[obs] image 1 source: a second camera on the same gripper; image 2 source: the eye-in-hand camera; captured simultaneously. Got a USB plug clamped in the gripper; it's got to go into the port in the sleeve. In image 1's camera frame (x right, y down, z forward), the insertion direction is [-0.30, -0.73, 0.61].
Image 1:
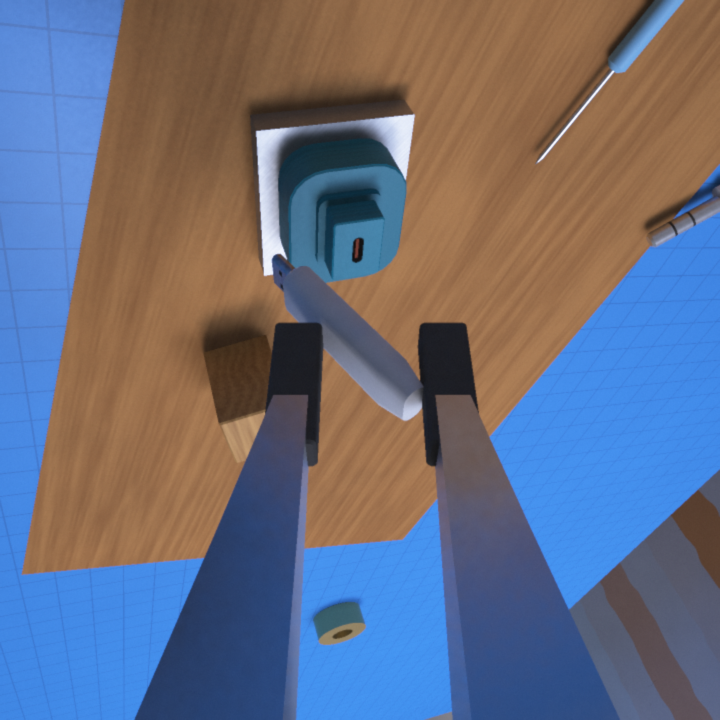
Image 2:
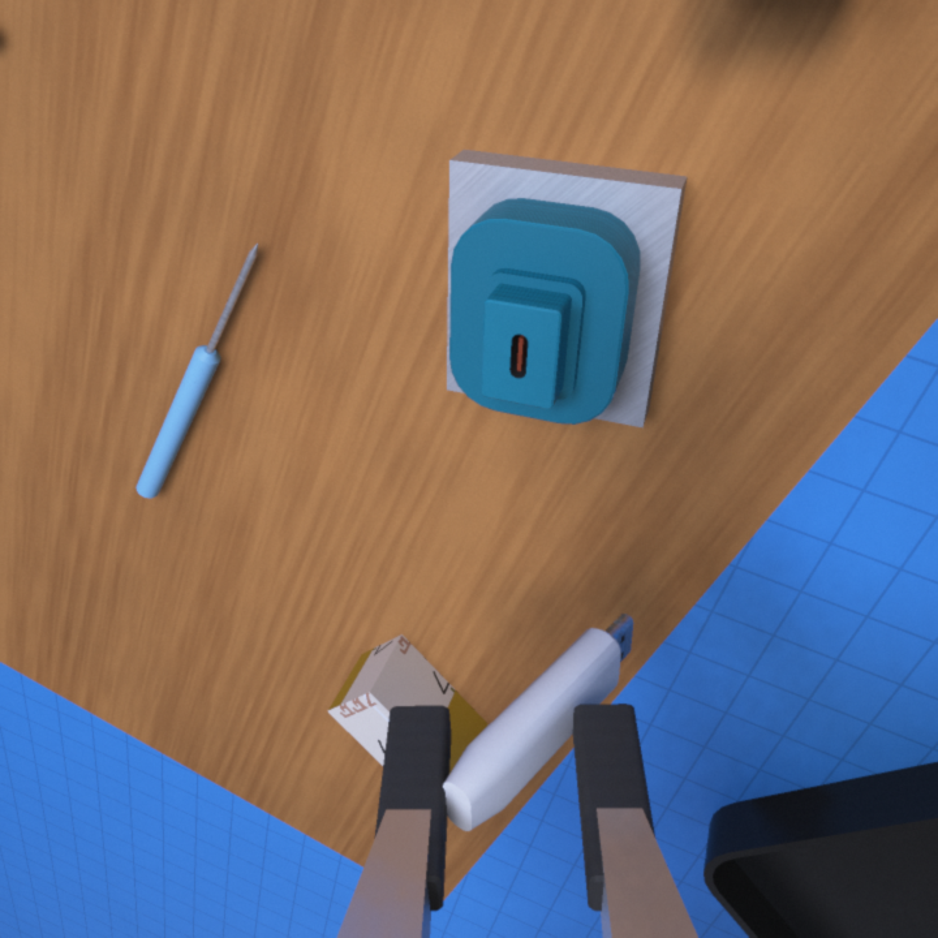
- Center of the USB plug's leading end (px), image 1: x=277, y=268
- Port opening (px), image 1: x=357, y=250
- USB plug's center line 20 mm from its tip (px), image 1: x=336, y=327
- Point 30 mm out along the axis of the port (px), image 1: x=393, y=327
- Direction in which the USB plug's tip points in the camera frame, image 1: [-0.62, -0.62, 0.48]
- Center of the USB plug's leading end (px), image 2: x=626, y=632
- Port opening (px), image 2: x=518, y=356
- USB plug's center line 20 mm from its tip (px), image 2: x=555, y=706
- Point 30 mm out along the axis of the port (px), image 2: x=465, y=440
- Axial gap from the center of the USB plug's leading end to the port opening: 33.2 mm
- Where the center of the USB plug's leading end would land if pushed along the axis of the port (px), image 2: x=658, y=515
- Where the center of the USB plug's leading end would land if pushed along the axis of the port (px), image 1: x=245, y=175

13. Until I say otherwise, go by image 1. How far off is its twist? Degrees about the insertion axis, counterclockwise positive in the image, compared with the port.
+4

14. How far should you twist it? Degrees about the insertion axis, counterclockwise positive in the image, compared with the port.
-4

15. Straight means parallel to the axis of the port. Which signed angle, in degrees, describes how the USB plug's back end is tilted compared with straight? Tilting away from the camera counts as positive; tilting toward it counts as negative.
+7°

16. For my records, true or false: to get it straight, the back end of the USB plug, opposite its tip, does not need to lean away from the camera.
True

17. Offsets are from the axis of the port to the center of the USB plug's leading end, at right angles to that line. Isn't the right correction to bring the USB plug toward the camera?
No

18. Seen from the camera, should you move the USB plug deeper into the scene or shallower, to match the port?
Deeper
